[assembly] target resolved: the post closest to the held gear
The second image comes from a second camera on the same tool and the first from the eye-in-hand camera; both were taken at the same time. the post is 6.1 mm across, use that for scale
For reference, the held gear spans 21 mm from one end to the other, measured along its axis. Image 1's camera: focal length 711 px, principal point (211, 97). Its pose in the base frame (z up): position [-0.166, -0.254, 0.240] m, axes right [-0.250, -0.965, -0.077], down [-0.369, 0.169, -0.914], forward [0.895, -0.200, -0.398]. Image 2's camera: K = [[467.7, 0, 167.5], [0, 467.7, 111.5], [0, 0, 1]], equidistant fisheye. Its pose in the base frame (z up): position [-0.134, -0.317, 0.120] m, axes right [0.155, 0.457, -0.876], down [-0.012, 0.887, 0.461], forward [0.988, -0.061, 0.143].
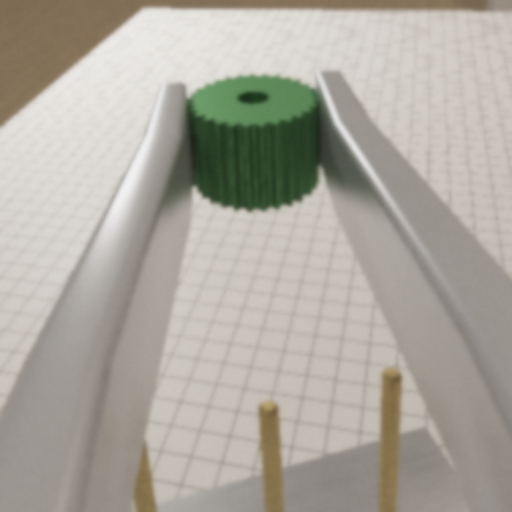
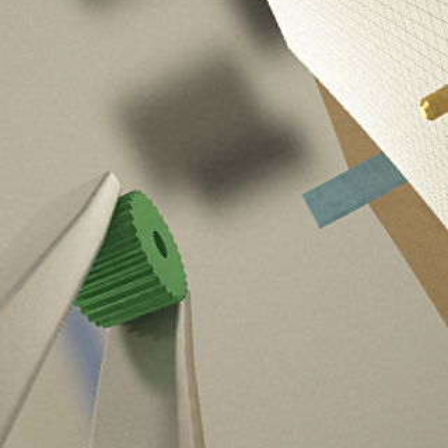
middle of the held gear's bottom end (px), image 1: (256, 178)
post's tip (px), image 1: (268, 405)
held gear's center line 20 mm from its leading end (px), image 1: (253, 102)
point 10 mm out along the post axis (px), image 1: (266, 377)
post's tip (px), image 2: (422, 112)
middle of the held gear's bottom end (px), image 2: (160, 244)
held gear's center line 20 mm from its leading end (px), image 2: (92, 272)
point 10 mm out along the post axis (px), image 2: (389, 132)
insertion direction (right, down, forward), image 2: [0.88, -0.46, -0.14]
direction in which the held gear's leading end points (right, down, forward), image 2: [0.88, -0.45, -0.14]
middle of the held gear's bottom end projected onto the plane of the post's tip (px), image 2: (420, 109)
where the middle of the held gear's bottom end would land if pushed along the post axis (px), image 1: (269, 401)
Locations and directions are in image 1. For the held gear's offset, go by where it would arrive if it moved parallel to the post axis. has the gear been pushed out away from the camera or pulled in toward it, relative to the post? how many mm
pushed out away from the camera, 1.2 mm
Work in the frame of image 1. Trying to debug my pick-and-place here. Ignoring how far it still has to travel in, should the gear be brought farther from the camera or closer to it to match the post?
Closer
